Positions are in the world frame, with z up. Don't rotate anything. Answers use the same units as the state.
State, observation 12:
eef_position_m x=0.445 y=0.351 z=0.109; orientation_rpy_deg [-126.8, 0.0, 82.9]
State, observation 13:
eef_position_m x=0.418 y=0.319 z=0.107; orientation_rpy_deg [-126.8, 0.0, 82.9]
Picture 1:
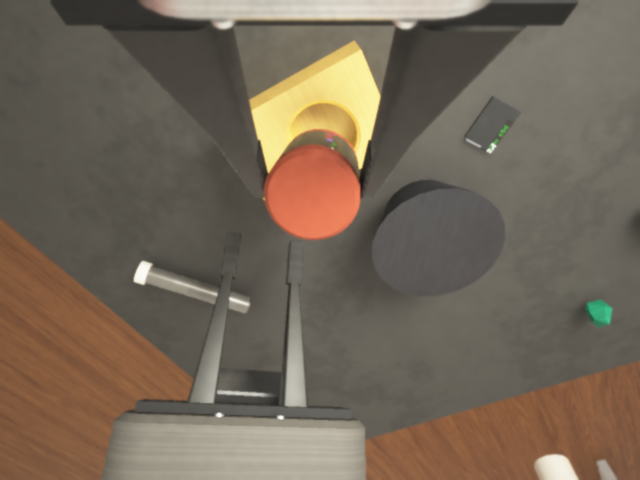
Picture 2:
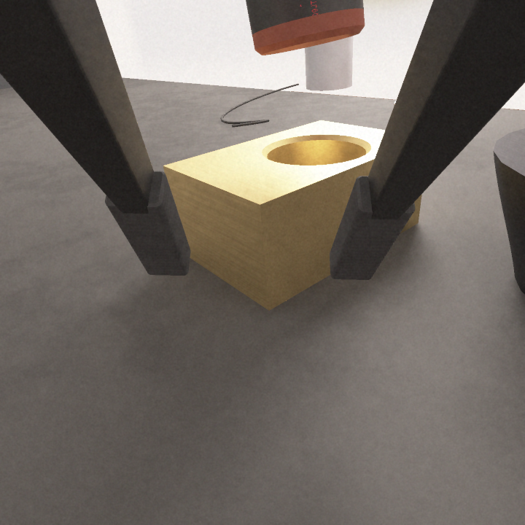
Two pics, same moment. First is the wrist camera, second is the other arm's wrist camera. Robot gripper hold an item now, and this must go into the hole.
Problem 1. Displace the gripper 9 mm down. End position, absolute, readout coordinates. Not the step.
x=0.418 y=0.319 z=0.098
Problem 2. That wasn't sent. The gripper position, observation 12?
x=0.445 y=0.351 z=0.109
